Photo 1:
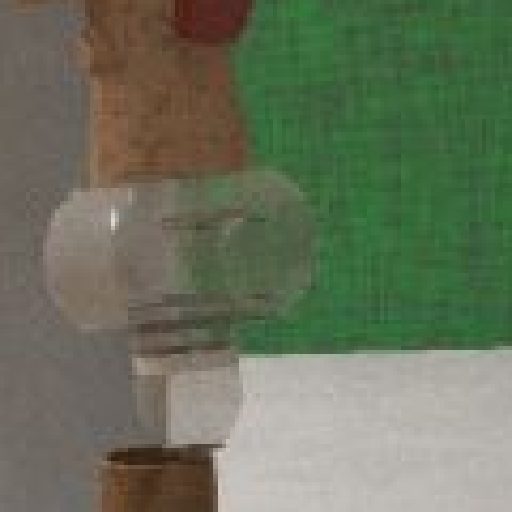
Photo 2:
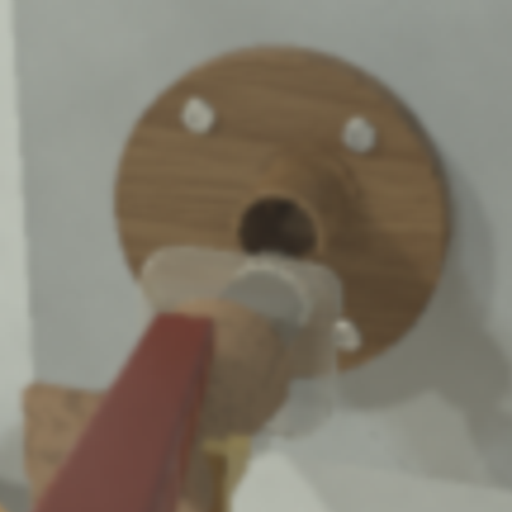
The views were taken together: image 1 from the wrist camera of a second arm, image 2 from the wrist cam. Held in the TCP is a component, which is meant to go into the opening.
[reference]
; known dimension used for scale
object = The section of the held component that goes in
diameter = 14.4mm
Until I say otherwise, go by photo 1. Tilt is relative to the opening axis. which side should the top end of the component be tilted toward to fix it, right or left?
right

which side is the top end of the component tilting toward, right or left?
left

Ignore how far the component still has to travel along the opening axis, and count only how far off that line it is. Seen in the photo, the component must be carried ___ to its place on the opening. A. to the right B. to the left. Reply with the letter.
B

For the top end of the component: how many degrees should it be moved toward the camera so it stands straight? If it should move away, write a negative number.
+2°

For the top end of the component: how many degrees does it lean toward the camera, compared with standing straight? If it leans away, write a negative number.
-2°

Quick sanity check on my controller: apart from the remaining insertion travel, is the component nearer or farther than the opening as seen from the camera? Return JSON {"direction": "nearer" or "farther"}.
{"direction": "nearer"}

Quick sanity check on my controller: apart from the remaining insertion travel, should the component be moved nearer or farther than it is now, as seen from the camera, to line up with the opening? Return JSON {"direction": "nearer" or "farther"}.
{"direction": "farther"}
